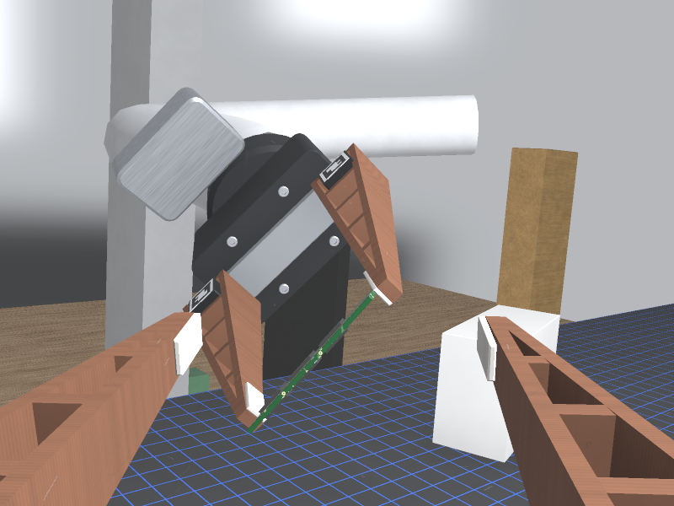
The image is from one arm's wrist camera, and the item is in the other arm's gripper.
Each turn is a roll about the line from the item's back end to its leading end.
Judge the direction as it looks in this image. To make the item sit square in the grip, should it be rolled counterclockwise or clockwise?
clockwise
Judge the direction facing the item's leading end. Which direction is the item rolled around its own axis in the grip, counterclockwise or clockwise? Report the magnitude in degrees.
counterclockwise, 4.7°
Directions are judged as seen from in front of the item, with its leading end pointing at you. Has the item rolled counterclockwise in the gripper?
yes
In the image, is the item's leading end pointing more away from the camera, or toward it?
toward
